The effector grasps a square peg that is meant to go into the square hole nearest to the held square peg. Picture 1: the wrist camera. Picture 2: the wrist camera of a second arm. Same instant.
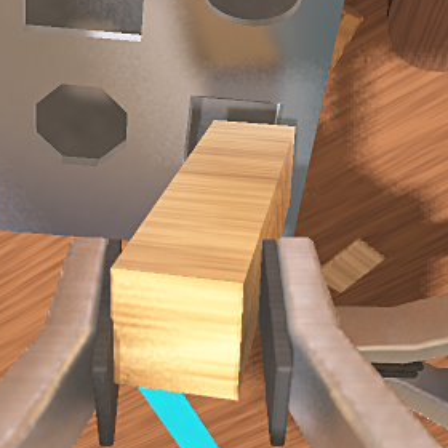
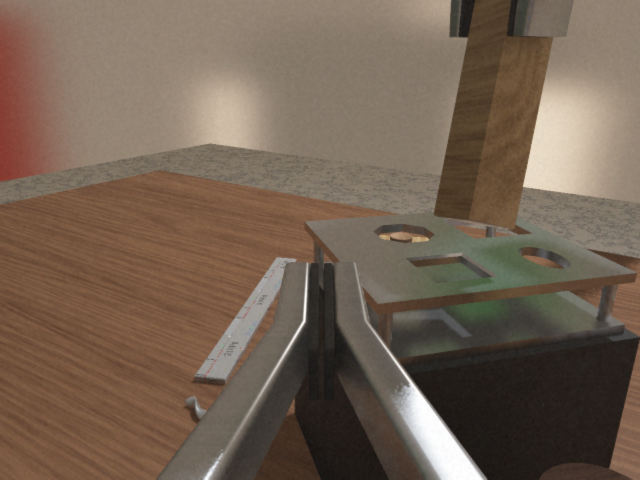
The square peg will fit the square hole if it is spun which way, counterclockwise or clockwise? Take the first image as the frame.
clockwise

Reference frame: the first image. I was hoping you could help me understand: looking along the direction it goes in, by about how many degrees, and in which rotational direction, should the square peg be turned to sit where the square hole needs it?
6° clockwise

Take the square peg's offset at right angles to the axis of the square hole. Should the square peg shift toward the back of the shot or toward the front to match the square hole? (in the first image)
Toward the back

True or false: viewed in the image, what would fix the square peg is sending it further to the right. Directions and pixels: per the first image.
False

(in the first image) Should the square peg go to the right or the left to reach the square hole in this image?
The left

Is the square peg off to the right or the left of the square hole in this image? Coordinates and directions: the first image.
The right

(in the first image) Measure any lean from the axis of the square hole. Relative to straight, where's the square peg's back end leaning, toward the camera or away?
It's leaning toward the camera.

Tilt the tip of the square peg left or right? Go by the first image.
Left

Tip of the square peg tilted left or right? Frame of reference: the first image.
Right
